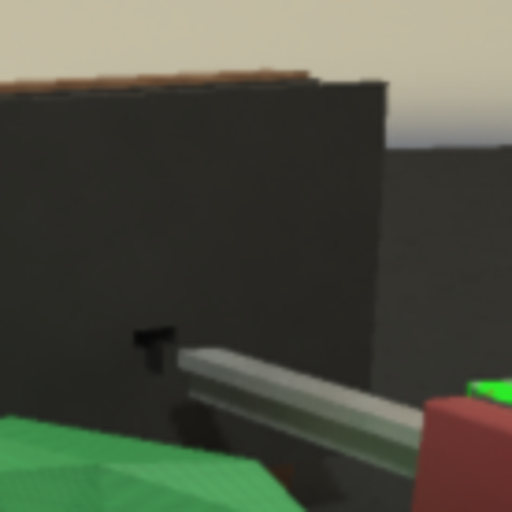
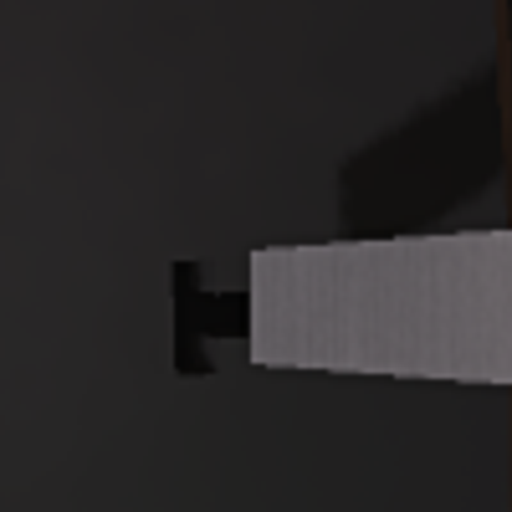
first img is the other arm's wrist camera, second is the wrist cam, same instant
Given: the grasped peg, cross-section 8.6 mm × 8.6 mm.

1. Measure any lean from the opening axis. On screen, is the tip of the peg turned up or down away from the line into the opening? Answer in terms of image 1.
down

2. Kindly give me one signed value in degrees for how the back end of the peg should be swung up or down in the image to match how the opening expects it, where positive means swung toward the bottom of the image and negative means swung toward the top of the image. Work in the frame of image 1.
+2°

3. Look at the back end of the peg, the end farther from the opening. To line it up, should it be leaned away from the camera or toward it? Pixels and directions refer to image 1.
Toward it

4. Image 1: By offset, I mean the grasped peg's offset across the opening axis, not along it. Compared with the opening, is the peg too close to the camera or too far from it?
Too far

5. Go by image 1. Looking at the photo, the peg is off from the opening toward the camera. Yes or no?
No

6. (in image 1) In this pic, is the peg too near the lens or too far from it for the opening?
Too far
